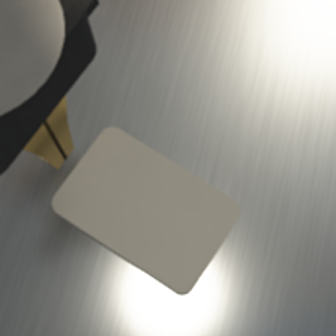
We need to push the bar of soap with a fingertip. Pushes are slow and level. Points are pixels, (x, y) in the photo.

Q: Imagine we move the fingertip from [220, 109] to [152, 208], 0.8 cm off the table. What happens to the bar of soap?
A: It slides along with almost no turn.

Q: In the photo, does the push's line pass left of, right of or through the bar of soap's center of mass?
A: Through it

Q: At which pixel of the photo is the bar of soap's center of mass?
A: [147, 212]

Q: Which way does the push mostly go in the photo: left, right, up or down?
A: down
